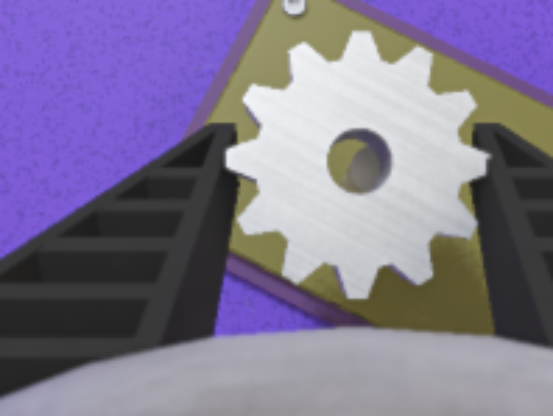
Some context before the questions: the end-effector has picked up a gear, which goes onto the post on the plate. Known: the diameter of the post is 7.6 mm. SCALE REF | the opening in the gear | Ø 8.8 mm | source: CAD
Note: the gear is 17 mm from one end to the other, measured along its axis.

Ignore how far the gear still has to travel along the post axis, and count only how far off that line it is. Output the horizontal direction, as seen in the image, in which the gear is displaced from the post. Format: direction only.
left
